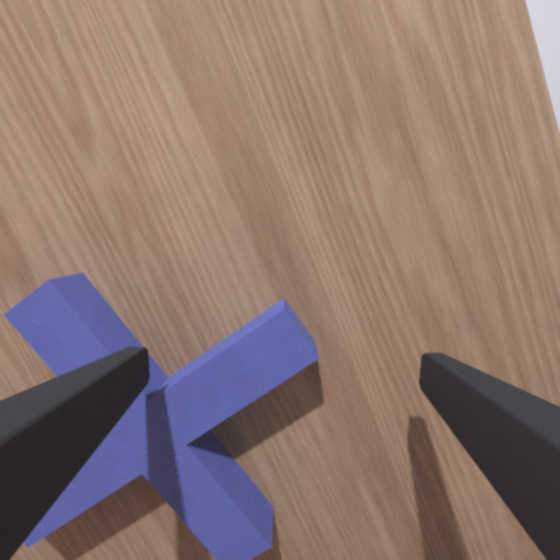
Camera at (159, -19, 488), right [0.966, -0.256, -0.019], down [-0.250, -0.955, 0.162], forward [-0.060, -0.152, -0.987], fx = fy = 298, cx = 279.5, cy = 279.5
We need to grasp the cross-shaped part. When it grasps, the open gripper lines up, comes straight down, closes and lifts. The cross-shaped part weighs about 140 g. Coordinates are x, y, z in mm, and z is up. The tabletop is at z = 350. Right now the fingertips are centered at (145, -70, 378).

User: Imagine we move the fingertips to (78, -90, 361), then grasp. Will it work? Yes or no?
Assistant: Yes
